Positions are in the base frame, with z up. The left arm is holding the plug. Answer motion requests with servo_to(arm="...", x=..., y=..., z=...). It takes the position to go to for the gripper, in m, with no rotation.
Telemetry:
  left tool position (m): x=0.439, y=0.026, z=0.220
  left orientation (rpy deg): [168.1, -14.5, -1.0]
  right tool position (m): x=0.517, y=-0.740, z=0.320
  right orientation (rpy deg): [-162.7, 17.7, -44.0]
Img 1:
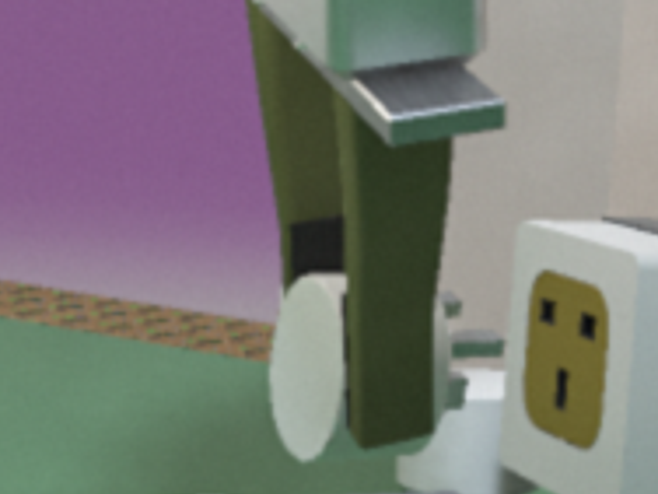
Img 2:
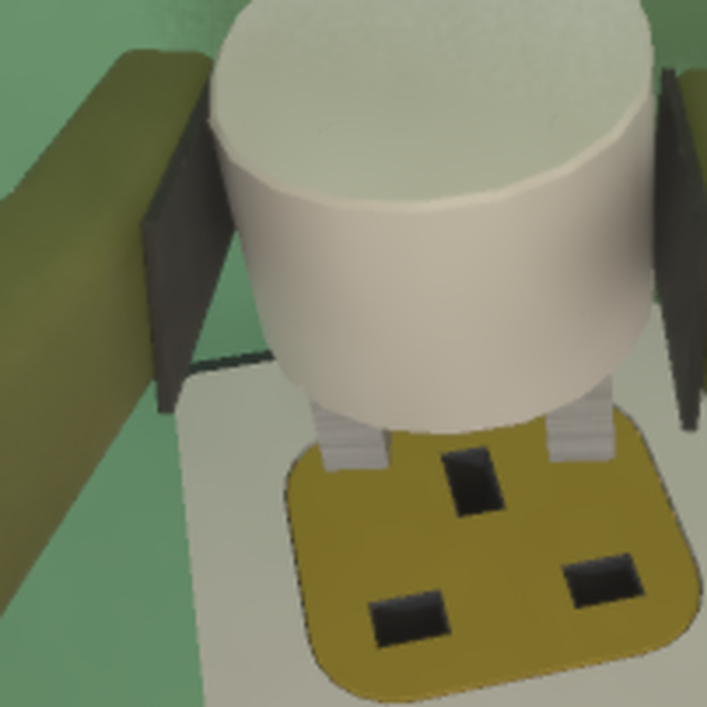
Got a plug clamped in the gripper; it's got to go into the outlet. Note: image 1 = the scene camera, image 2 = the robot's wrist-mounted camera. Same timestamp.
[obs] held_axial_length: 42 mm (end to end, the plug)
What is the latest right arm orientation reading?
[-162.7, 17.7, -44.0]

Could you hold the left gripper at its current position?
servo_to(arm="left", x=0.439, y=0.026, z=0.220)
